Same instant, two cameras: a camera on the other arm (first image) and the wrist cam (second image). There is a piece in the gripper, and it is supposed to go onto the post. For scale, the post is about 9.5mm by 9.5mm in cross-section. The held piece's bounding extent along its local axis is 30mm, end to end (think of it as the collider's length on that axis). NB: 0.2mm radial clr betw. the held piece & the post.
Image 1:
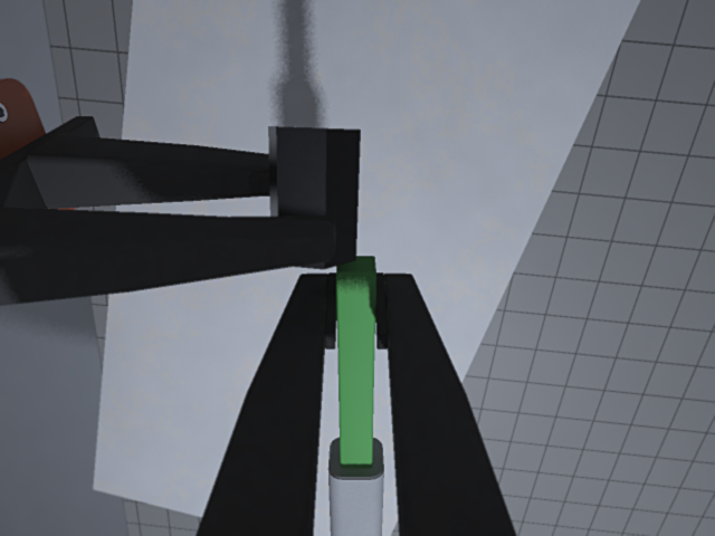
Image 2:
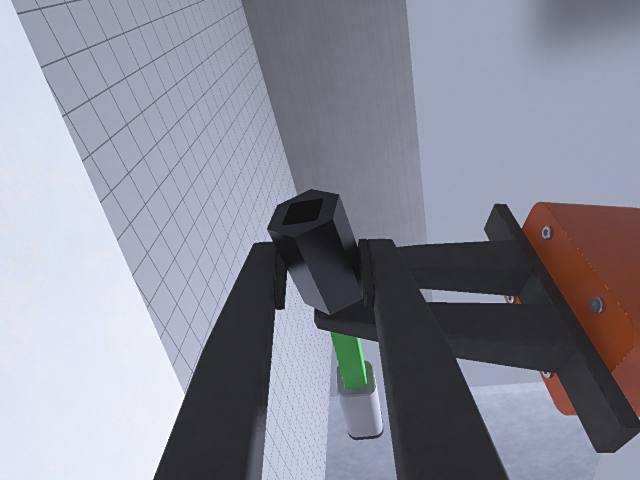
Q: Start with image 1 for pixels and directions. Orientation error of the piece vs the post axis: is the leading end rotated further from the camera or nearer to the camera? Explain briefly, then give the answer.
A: If it were straight, the piece would be seen about 66° from end-on
It's seen about 75° from end-on
Its rear end leans 75 - 66 = 9° further from the camera, so its leading end points nearer to the camera
Answer: nearer
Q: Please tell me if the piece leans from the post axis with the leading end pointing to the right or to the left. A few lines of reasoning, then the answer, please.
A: Leading end at (313, 257)
20 mm back along its center line: (313, 172)
If it were straight, that would be at (309, 174)
The difference has a component of 3.6 px to the right
At about 4.51 px/mm, that's 3.6 / 4.51 = 0.8 mm
Its rear end leans asin(0.8 / 20) = 2° that way, so its leading end points to the left
Answer: left
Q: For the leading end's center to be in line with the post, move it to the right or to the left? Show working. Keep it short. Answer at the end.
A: Leading end at (313, 257), post at (356, 263)
Gap along the axis ≈ 2.3 mm
Pushed straight on, it lands at (313, 266)
Its miss has a component of 42.8 px to the left
Scale that way ≈ 4.14 px/mm
Offset = 42.8 / 4.14 = 10.3 mm
Answer: right
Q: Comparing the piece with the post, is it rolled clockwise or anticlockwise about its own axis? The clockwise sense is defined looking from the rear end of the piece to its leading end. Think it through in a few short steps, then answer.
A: Across its leading end, its midline runs from (273, 254) to (353, 261)
Matched to the post, that would run from (271, 256) to (354, 258)
So it's rolled about 11° clockwise
Answer: clockwise
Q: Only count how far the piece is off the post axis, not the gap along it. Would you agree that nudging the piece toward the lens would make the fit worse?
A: Yes
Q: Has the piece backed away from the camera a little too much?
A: No
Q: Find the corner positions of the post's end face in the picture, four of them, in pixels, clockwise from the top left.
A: (337, 255), (375, 255), (376, 272), (335, 272)
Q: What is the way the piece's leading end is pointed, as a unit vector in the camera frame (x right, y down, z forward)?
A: [-0.03, 0.95, 0.30]
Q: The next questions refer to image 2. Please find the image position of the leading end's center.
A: (336, 288)
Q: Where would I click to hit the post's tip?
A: (331, 271)
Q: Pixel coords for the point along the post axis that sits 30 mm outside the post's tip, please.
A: (314, 194)
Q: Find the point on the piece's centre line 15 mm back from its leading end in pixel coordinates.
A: (320, 252)
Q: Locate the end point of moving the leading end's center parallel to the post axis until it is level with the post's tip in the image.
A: (337, 293)
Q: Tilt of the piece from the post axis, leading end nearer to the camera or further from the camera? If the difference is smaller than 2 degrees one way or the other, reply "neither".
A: nearer
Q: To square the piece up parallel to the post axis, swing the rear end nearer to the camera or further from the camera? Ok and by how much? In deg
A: 3 degrees nearer
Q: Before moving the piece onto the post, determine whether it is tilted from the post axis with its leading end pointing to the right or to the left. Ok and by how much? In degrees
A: 8 degrees right
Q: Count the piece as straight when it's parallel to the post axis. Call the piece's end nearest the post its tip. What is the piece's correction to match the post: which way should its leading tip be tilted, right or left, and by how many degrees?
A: Left, 8 degrees
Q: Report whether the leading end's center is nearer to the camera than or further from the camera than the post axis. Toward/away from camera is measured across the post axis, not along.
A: nearer
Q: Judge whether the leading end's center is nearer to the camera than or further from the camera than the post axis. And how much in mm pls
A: 10.4 mm nearer
